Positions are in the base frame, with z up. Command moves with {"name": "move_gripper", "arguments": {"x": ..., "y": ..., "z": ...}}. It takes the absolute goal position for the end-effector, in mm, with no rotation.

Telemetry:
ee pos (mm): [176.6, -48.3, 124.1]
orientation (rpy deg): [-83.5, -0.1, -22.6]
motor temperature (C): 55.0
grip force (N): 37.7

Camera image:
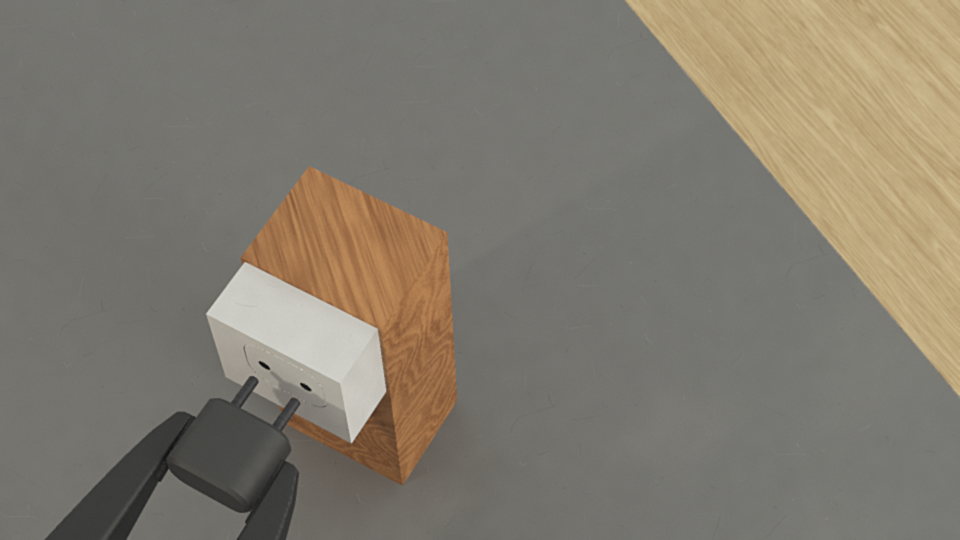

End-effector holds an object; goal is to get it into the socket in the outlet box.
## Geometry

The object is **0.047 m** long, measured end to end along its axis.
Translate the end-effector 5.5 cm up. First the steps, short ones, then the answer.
Now at [176.6, -48.3, 124.1]
Move by [0.0, 0.0, 55.0]
x: 176.6 + 0.0 = 176.6
y: -48.3 + 0.0 = -48.3
z: 124.1 + 55.0 = 179.1
So: {"name": "move_gripper", "arguments": {"x": 176.6, "y": -48.3, "z": 179.1}}
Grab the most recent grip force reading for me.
37.7 N
